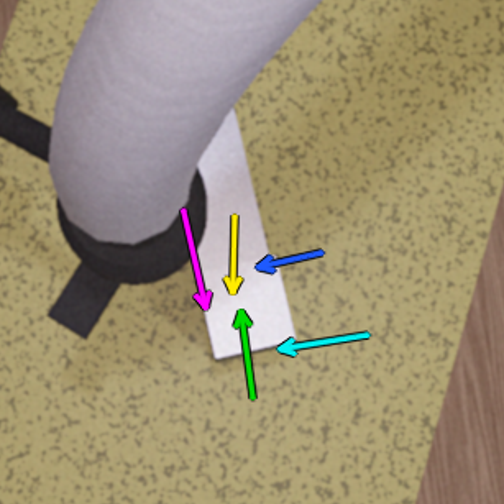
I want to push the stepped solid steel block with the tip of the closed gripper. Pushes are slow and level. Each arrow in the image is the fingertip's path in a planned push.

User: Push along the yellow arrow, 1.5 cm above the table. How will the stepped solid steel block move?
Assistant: It slides along with almost no turn.
